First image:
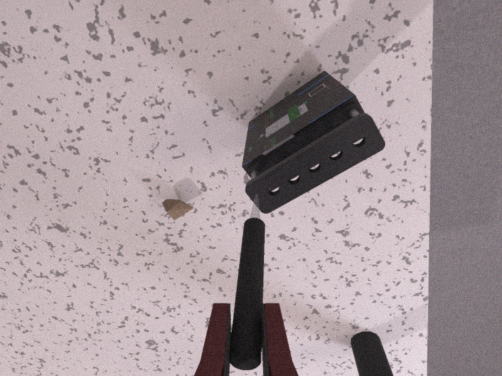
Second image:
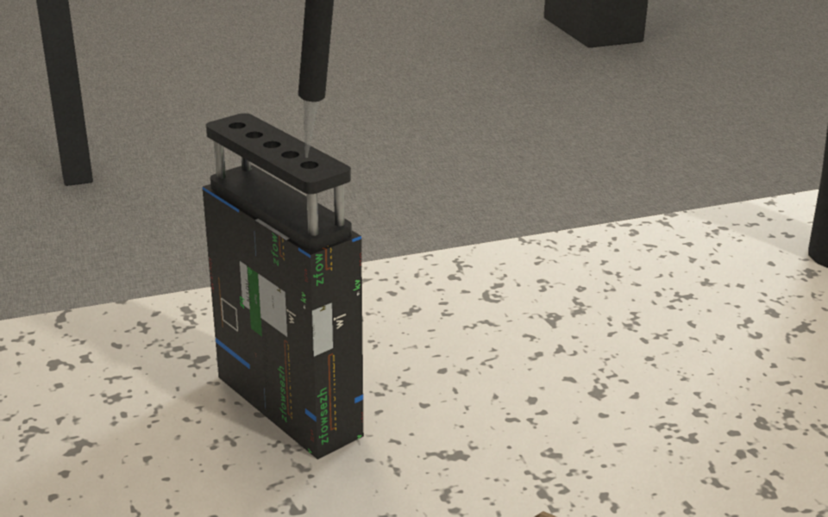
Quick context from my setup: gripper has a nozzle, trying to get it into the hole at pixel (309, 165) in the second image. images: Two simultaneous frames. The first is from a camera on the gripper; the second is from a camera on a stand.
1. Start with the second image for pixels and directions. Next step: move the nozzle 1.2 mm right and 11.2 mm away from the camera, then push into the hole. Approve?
Not yet. Swing the nozzle's tail end 6.3 degrees left, pivoting on its tip. Then make that move, and push it straight in.
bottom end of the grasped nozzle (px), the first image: (256, 194)
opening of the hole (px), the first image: (273, 190)
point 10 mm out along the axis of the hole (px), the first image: (273, 197)
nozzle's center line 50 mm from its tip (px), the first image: (252, 250)
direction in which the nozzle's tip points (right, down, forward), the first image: [0.07, -0.56, 0.82]
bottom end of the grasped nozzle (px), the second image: (306, 157)
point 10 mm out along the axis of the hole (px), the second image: (308, 145)
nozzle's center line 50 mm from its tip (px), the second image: (315, 53)
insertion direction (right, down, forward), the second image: [-0.02, 0.87, 0.48]
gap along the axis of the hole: 9.1 mm
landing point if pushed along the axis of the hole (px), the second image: (307, 175)
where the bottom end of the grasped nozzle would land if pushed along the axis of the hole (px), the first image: (257, 188)
